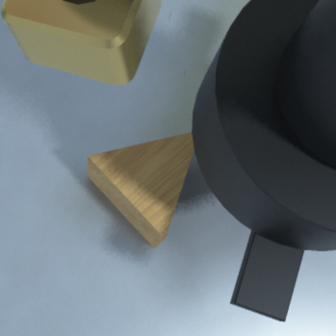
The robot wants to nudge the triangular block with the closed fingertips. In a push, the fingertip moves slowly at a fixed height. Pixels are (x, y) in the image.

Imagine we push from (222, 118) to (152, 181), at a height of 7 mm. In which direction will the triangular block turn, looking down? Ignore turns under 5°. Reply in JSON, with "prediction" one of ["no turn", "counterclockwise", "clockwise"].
{"prediction": "no turn"}
